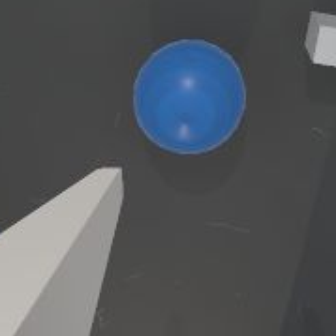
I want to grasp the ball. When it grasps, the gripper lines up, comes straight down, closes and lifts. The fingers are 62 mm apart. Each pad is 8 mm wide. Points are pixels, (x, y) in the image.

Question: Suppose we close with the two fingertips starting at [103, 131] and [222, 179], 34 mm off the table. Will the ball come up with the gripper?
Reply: No
